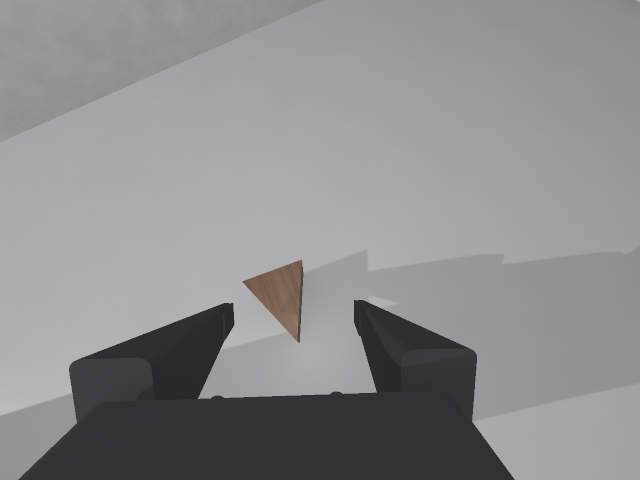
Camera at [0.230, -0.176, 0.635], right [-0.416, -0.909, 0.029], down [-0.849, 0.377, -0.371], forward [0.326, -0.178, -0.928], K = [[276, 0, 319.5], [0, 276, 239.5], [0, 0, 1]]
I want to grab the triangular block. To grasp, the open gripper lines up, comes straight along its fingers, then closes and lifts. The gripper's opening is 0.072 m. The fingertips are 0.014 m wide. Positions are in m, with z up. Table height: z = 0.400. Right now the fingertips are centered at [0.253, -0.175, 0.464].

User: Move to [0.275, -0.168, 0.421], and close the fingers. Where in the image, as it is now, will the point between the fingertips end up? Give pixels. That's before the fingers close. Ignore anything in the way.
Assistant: [277, 297]

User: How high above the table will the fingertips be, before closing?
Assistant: 0.021 m

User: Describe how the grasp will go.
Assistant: It's held firmly, and lifts cleanly.
